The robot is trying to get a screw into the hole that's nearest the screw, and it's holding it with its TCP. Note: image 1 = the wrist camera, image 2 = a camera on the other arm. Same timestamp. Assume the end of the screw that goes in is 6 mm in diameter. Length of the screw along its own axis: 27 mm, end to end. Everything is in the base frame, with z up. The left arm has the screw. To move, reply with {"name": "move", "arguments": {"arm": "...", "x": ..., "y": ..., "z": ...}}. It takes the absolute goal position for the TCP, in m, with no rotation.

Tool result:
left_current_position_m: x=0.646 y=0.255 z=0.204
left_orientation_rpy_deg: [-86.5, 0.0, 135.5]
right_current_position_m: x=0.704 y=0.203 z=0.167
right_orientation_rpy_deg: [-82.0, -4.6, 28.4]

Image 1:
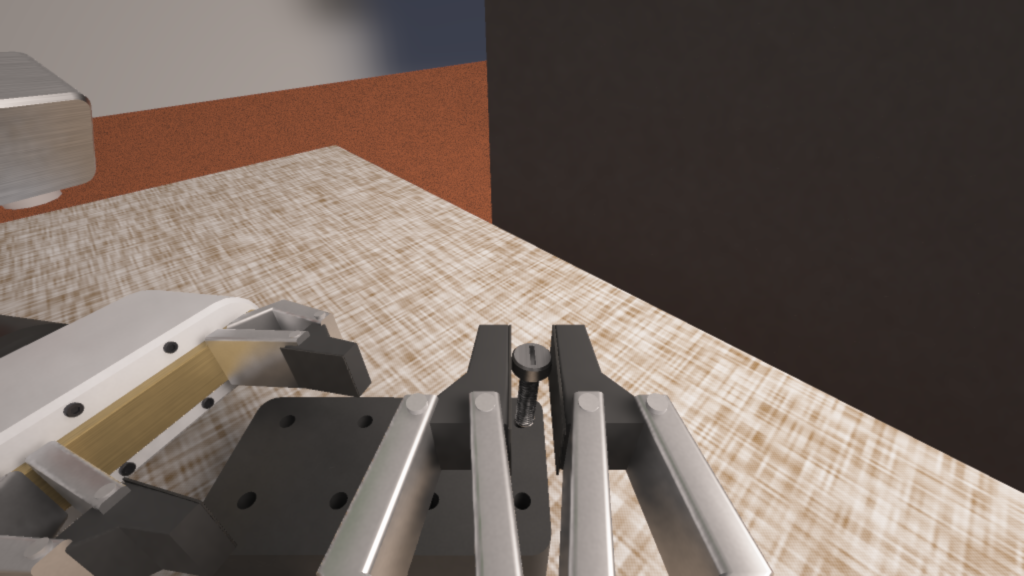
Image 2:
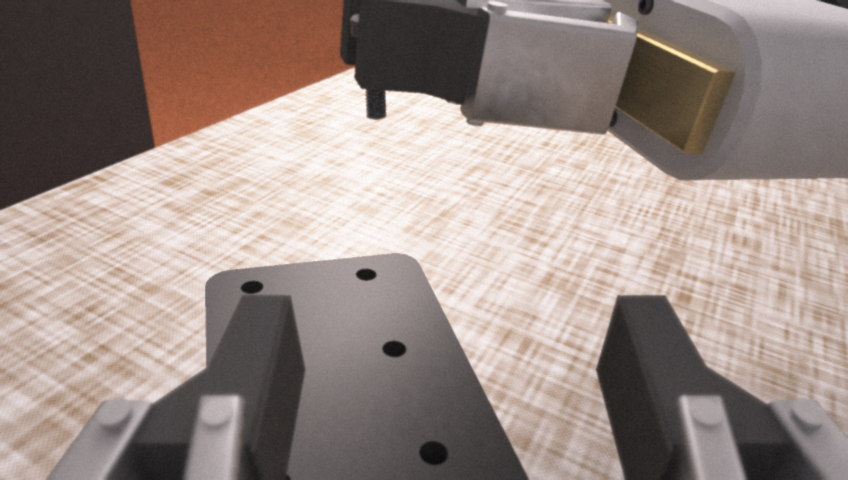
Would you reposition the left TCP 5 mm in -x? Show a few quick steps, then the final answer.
Now at x=0.646 y=0.255 z=0.204
Move by x=-0.005 y=0.000 z=0.000
x: 0.646 - 0.005 = 0.641
y: 0.255 + 0.000 = 0.255
z: 0.204 + 0.000 = 0.204
=> {"name": "move", "arguments": {"arm": "left", "x": 0.641, "y": 0.255, "z": 0.204}}
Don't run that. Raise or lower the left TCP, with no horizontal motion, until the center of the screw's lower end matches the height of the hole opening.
{"name": "move", "arguments": {"arm": "left", "x": 0.646, "y": 0.255, "z": 0.149}}
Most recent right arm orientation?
[-82.0, -4.6, 28.4]
